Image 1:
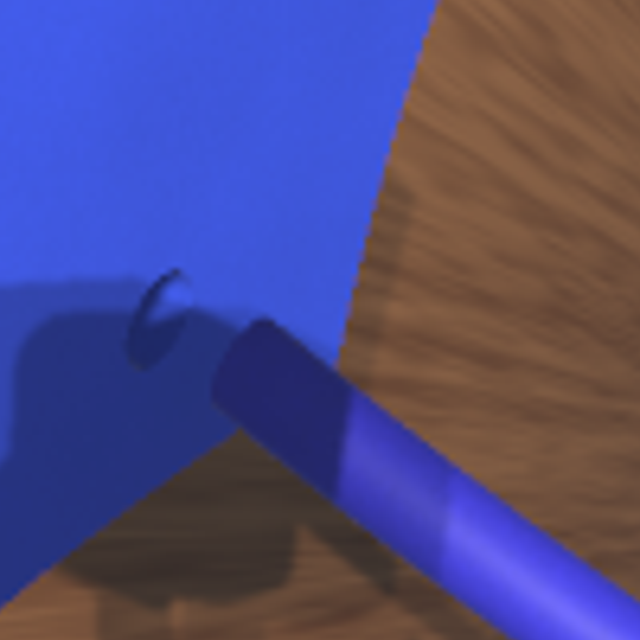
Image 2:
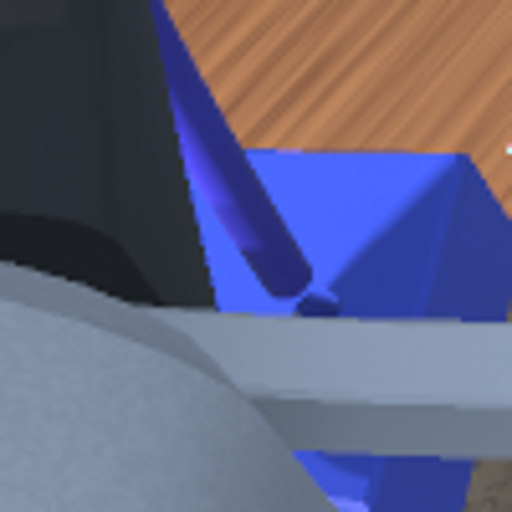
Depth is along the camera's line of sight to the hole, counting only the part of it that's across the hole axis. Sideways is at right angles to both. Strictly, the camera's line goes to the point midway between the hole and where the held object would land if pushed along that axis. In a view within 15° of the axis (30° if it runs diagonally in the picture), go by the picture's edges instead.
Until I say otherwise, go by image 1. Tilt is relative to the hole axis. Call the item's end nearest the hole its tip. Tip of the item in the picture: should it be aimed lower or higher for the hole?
lower
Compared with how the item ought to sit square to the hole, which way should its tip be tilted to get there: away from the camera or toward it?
Away from the camera
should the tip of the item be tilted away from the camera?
yes
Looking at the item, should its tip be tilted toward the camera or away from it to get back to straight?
away
